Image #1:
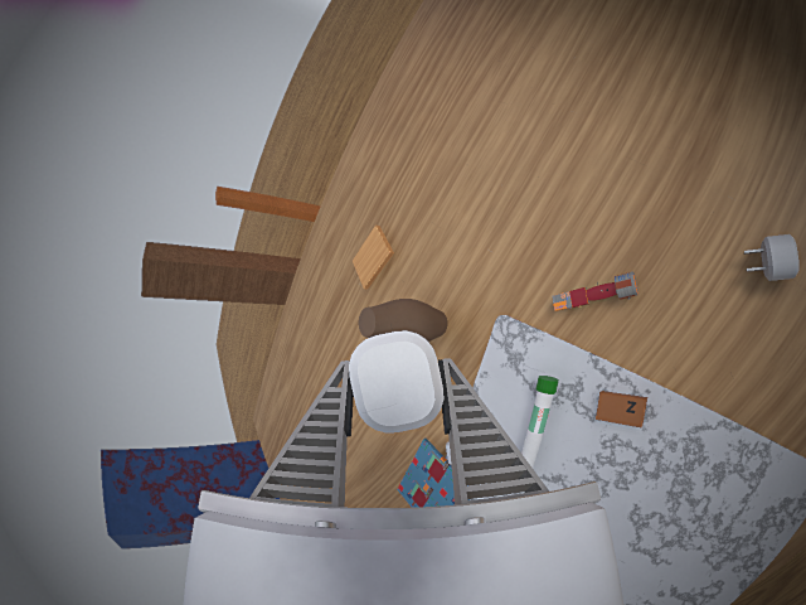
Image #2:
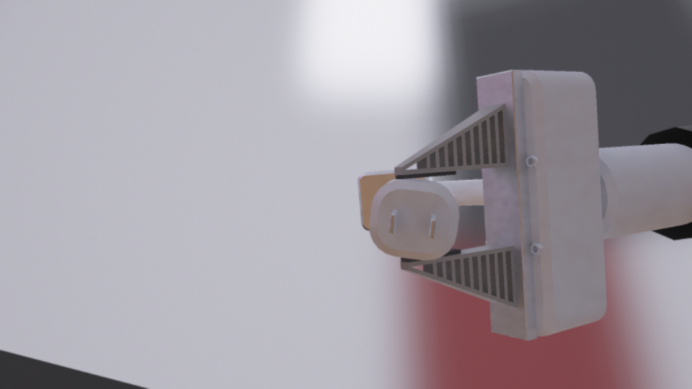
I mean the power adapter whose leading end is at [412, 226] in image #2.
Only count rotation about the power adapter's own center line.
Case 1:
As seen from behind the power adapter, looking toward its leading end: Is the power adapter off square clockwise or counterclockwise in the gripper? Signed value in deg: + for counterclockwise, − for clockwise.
11
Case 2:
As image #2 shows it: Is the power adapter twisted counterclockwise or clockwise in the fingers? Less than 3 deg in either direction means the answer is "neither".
Clockwise
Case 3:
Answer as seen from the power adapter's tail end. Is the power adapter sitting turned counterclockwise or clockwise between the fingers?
Counterclockwise
